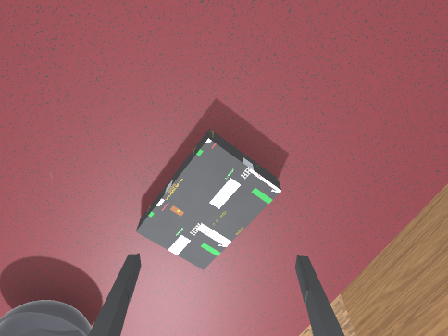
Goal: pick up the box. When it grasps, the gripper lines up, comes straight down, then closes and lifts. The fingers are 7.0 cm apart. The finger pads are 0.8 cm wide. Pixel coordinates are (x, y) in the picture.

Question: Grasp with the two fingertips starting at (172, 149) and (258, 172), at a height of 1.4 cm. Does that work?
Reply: No
